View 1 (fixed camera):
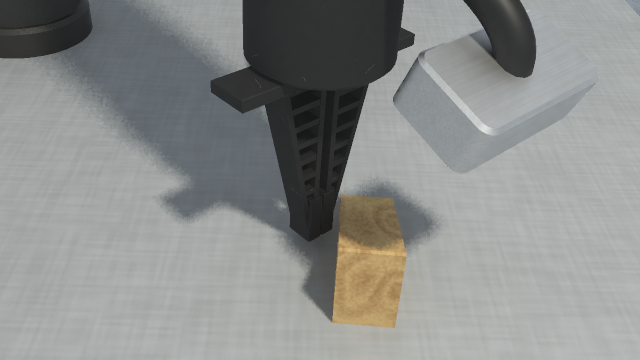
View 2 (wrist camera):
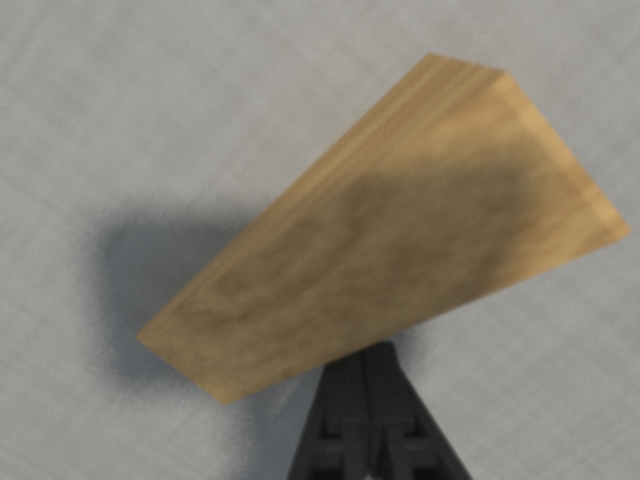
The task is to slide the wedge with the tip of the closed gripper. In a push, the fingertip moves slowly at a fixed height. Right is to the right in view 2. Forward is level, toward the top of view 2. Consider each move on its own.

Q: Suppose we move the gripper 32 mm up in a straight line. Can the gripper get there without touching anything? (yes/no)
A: yes

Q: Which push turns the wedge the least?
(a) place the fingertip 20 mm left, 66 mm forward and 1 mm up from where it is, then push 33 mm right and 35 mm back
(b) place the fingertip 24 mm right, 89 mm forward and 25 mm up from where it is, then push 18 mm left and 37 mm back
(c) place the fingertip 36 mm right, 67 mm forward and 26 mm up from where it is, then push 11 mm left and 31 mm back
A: (b)

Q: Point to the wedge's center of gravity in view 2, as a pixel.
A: (362, 235)

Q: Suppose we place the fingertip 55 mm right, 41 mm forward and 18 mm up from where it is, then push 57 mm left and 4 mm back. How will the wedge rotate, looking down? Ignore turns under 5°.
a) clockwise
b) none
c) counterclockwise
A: c

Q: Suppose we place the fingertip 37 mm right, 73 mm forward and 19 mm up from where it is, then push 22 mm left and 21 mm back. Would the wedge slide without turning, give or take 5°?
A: Yes

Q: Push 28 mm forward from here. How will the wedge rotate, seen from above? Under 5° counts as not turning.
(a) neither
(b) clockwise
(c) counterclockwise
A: b

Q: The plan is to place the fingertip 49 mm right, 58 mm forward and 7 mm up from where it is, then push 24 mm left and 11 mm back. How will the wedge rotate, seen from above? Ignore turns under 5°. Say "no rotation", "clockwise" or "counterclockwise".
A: no rotation

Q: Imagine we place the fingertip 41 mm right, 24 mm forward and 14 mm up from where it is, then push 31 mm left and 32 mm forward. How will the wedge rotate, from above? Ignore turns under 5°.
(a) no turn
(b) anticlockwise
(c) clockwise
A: b

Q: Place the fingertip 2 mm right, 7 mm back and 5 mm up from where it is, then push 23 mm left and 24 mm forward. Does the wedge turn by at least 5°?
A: Yes.
